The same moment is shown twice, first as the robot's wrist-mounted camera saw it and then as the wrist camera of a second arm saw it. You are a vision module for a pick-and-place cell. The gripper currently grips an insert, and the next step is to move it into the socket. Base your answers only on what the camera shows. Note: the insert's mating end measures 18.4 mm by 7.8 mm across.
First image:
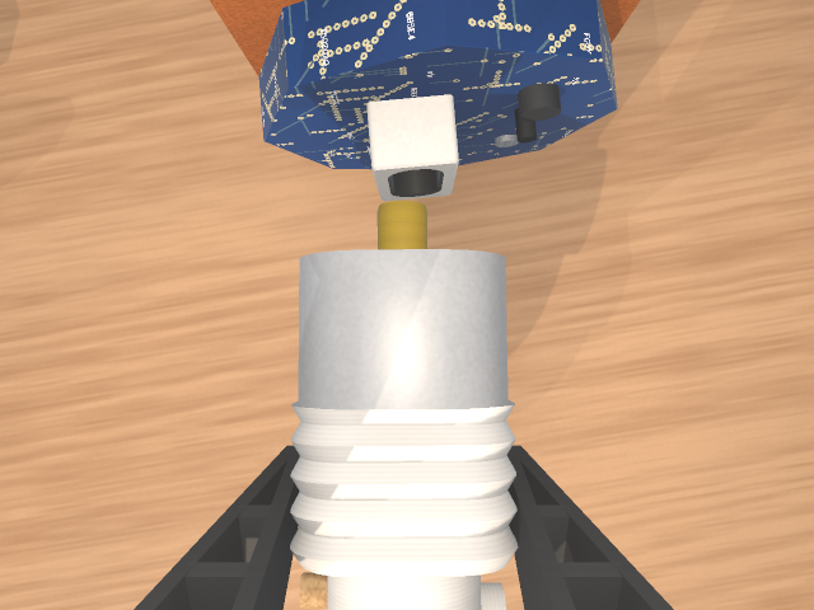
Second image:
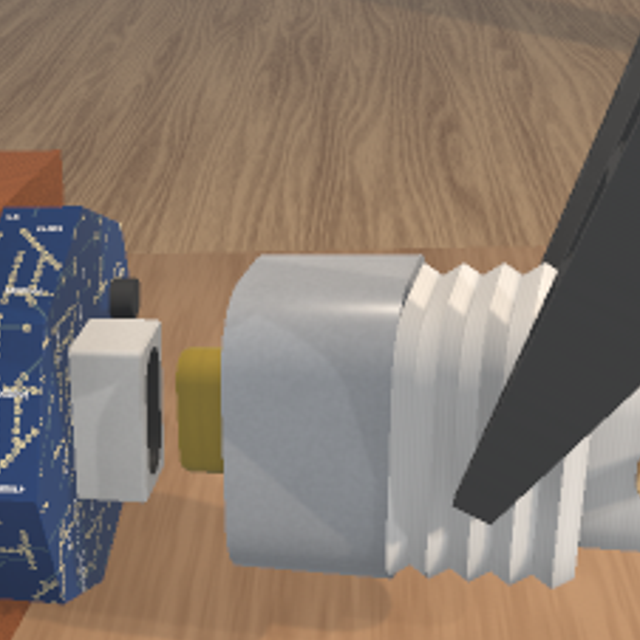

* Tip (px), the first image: (402,213)
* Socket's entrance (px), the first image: (416,184)
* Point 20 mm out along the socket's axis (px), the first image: (426,301)
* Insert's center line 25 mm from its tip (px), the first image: (403,364)
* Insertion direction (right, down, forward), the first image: [-0.08, -1.00, 0.04]
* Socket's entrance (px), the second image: (153,412)
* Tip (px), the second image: (184,410)
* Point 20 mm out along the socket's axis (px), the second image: (294,418)
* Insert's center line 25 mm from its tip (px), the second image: (366,417)
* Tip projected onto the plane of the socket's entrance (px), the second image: (149,408)
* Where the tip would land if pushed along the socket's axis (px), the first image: (399,183)
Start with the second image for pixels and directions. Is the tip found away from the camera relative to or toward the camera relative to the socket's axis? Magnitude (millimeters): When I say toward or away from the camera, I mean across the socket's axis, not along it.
3.2 mm toward
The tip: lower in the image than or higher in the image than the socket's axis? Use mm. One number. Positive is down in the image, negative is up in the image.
-0.5
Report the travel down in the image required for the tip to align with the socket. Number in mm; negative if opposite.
+0.5
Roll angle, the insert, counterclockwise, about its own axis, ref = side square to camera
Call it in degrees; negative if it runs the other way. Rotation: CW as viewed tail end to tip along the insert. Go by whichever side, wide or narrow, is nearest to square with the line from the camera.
+22.9
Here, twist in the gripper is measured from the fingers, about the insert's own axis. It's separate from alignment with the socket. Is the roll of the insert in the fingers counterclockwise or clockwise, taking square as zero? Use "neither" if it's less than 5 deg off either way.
neither
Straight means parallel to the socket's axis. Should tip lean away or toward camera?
toward
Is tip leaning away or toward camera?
away
